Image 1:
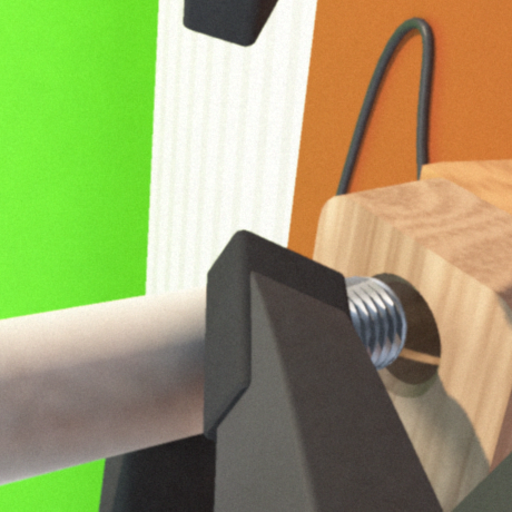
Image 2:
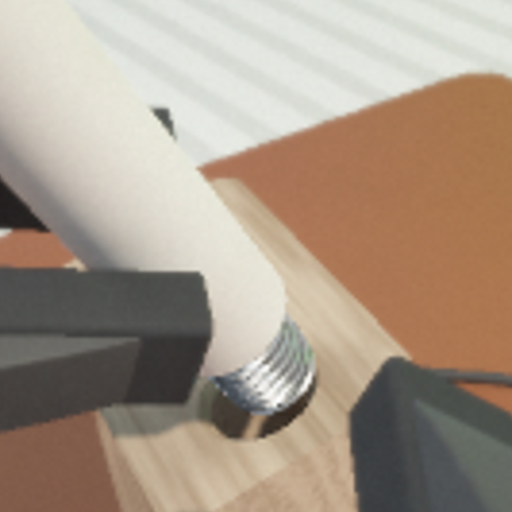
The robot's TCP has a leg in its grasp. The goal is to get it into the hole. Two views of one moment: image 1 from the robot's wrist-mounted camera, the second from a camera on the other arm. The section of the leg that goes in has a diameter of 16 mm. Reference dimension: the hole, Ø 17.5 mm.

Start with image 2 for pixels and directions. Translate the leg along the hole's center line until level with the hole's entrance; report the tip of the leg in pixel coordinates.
(277,385)

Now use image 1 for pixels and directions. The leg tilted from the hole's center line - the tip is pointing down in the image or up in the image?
down

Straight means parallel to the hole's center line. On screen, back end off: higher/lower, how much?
Higher, 2°

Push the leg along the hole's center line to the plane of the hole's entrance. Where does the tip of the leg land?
(382,318)

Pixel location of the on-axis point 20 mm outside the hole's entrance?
(299,363)

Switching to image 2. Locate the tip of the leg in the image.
(271,372)

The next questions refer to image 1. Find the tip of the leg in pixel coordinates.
(369,322)

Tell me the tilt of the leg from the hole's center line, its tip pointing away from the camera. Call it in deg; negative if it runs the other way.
16

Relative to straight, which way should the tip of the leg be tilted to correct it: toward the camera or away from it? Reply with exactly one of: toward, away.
toward

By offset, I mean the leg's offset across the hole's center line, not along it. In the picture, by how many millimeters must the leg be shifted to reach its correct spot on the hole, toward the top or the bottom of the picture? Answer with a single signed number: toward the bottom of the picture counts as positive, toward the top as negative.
+3 mm

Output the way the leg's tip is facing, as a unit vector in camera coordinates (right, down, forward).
[0.68, -0.02, 0.73]

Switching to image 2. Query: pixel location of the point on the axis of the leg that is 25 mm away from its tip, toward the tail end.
(204,294)

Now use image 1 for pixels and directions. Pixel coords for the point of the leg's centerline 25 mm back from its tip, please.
(272,343)

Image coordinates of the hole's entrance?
(395,335)

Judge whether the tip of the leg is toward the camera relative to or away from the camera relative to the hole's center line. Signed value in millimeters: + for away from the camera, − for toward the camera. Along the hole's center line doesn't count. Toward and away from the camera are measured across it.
2

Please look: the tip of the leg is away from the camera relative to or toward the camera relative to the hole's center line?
away

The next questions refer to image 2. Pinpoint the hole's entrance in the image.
(256,392)

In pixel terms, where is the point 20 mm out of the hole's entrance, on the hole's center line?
(212,304)
